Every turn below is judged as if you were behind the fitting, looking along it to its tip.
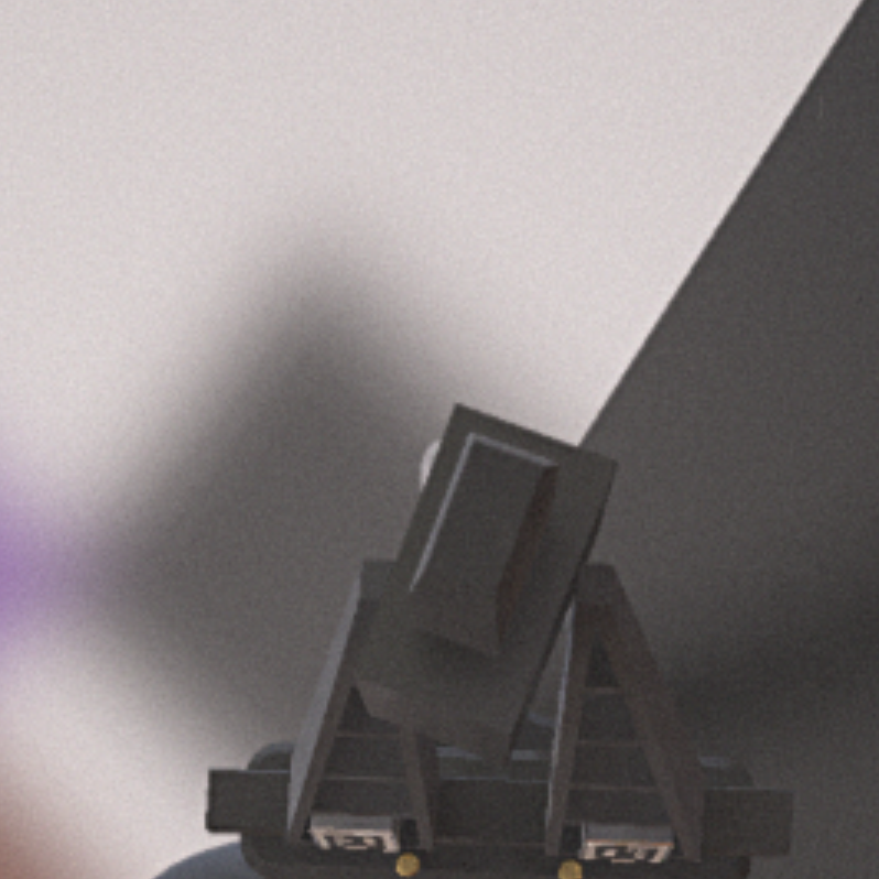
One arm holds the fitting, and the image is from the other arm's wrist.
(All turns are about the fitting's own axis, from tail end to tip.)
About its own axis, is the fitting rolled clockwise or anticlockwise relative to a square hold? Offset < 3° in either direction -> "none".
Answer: Anticlockwise
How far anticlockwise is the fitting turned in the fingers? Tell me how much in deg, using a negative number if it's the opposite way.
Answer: +18
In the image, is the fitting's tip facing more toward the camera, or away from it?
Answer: Toward
